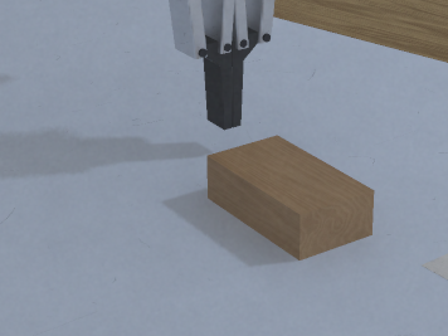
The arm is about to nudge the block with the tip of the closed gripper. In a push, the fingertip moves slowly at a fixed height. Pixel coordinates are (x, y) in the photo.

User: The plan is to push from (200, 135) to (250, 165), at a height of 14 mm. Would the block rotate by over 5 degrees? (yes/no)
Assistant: no
